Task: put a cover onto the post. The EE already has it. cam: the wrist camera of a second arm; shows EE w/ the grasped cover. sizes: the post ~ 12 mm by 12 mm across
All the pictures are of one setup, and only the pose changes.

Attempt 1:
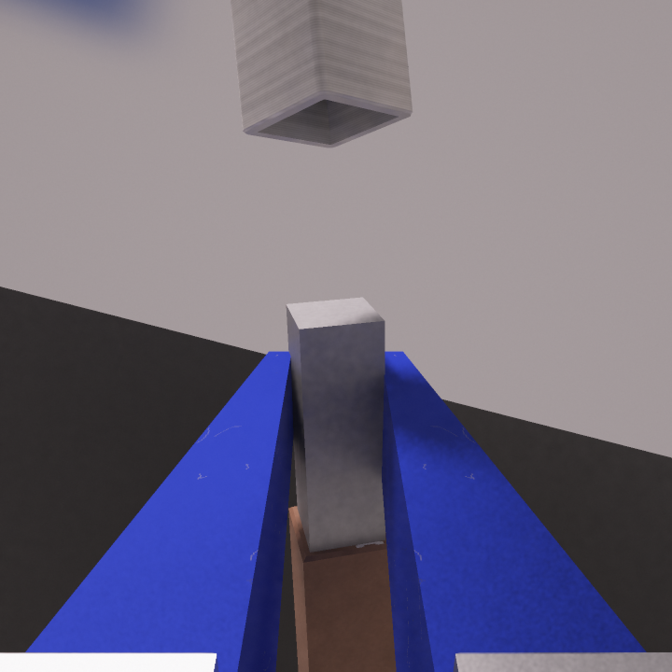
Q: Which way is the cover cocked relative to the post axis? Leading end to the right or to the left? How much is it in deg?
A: 4° right

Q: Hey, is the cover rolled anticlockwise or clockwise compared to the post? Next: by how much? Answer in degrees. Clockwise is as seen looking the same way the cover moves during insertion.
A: 32° anticlockwise

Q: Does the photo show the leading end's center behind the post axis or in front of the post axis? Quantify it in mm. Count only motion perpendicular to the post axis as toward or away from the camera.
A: 2.3 mm in front

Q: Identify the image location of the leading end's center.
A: [327, 124]

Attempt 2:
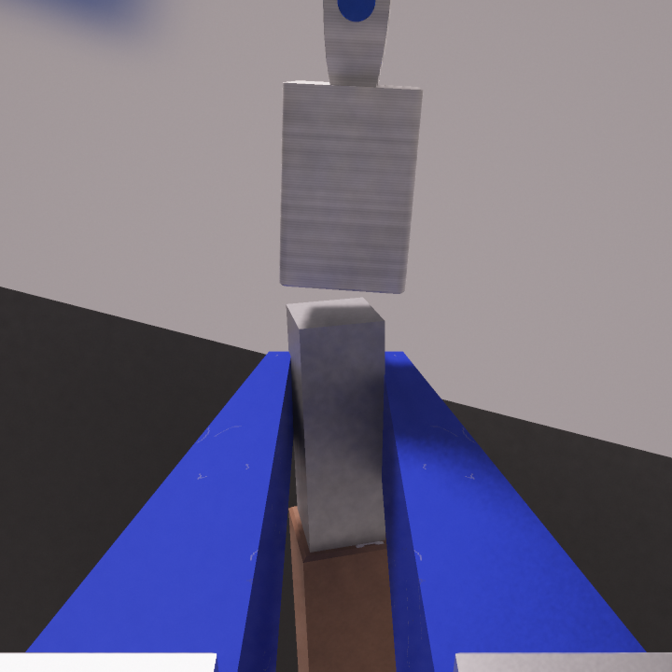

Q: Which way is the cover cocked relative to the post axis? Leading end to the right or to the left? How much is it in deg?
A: 4° left

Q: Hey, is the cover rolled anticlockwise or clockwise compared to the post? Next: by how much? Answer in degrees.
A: 17° clockwise

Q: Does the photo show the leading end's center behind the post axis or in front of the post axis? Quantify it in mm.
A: 2.6 mm in front

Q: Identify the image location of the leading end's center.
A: [345, 273]

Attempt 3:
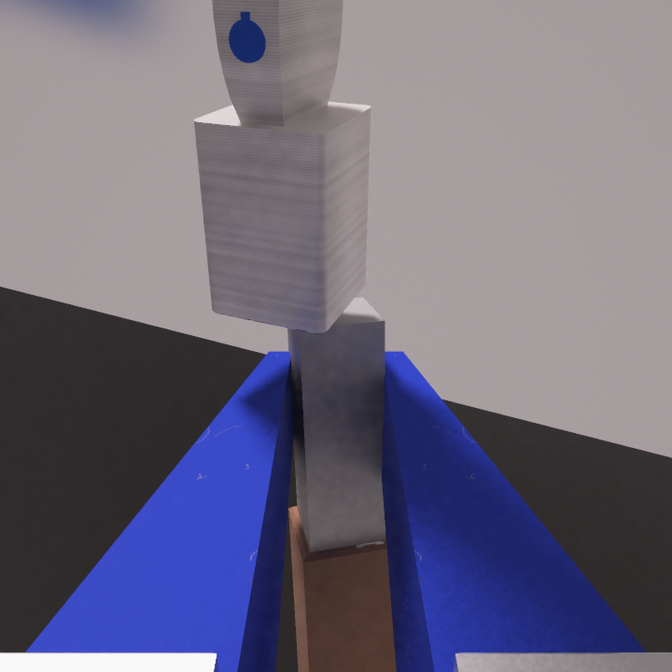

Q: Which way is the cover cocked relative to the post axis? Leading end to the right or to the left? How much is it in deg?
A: 1° left

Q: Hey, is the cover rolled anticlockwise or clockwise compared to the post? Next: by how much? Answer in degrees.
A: 34° clockwise

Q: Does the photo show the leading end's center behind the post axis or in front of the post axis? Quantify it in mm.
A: 4.8 mm in front

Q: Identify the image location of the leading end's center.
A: [291, 297]

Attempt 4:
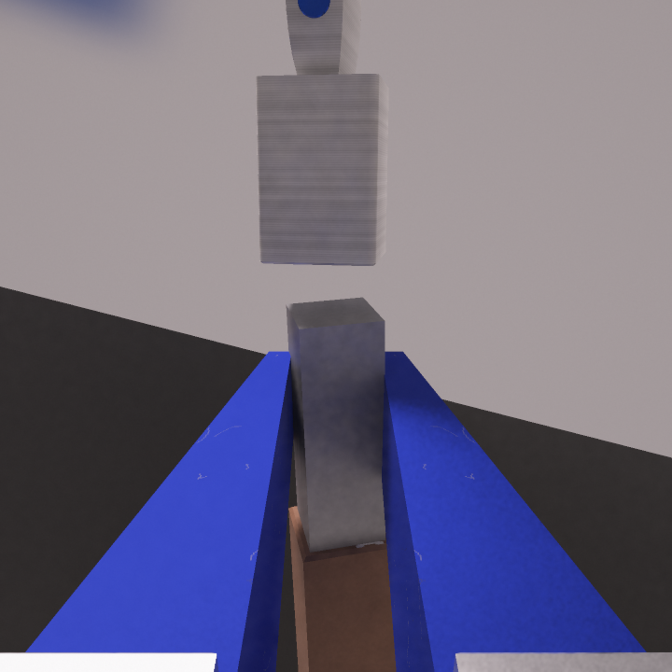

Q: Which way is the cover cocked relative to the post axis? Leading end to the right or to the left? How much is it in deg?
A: 2° left

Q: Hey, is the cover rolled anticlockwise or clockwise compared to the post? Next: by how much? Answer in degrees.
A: 22° clockwise

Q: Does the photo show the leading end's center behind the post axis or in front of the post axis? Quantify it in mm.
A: 4.4 mm behind

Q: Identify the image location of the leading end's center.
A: [326, 258]

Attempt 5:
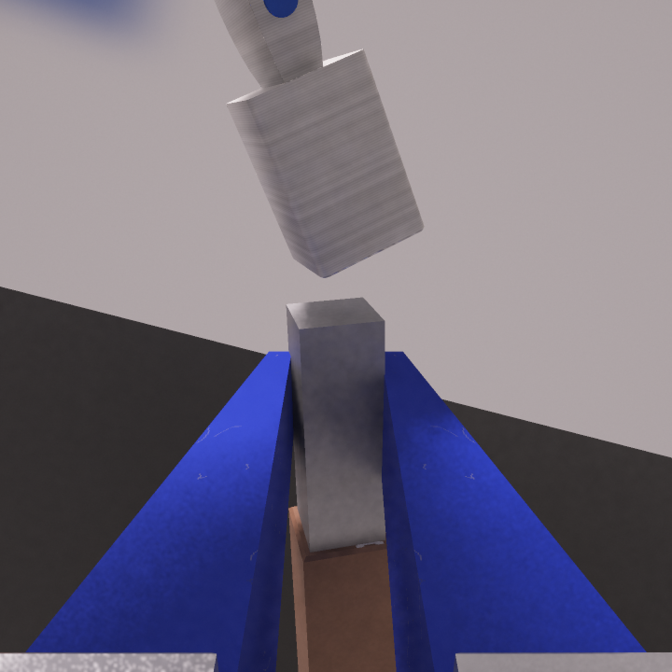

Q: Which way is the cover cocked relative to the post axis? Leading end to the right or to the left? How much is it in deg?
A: 20° right

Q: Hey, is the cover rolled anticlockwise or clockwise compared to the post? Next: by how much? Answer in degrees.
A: 6° anticlockwise

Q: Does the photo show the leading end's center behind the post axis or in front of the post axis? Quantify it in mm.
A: 3.7 mm behind

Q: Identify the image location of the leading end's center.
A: [355, 244]

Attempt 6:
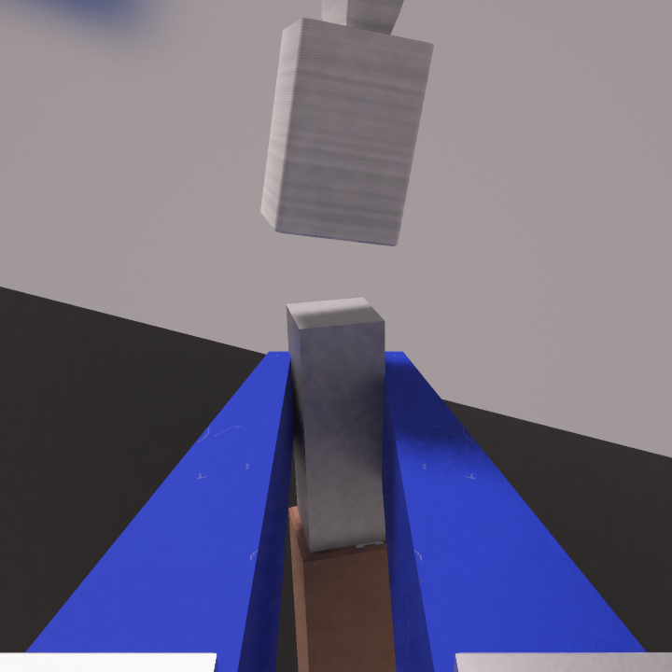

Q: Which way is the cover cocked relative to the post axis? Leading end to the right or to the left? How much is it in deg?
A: 11° left

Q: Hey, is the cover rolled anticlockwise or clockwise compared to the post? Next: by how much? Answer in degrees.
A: 0°

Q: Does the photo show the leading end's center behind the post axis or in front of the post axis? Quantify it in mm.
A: 1.7 mm in front

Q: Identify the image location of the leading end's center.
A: [325, 229]

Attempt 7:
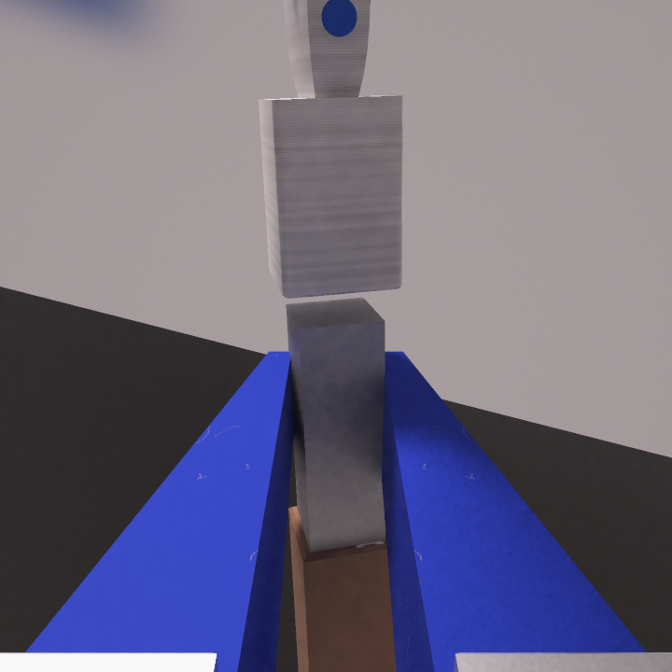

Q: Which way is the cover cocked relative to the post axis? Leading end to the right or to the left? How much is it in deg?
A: 0°

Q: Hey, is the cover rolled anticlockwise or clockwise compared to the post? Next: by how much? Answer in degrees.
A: 0°

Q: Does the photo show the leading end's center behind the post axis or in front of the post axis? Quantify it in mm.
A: 0.0 mm

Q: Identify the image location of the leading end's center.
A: [332, 279]

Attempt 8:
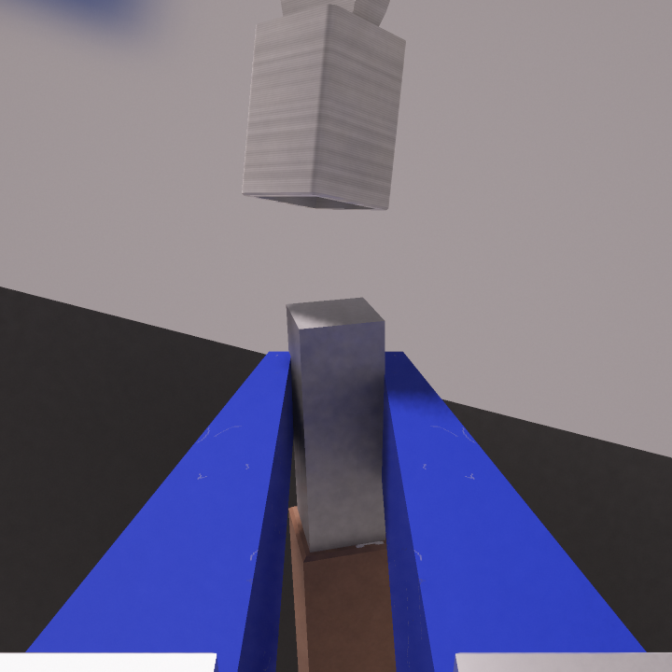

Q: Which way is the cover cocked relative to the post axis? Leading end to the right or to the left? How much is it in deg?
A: 8° left

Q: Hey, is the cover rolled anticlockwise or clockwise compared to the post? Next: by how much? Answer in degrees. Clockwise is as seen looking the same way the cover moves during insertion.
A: 33° anticlockwise

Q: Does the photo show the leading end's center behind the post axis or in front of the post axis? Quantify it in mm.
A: 8.2 mm behind

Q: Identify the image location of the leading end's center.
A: [315, 202]
